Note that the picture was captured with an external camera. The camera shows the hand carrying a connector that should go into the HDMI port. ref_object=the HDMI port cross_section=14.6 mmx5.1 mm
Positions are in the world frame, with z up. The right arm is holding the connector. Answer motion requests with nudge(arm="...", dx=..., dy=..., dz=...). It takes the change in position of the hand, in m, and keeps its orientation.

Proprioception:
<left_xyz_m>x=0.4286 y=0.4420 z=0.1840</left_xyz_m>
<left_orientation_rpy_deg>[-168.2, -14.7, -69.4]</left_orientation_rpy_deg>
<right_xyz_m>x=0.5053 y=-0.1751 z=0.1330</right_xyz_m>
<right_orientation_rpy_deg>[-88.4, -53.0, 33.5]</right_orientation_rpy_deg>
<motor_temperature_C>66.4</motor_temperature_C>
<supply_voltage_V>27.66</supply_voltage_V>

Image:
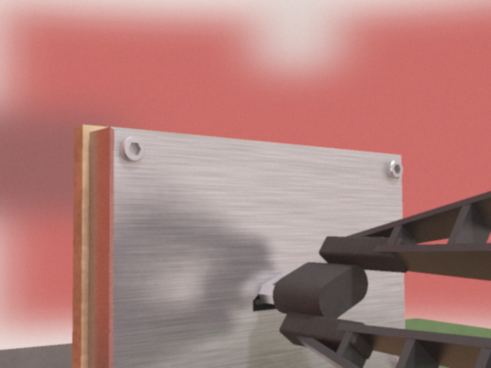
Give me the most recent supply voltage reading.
27.66 V

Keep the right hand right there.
nudge(arm="right", dx=0.0000, dy=0.0000, dz=0.0000)
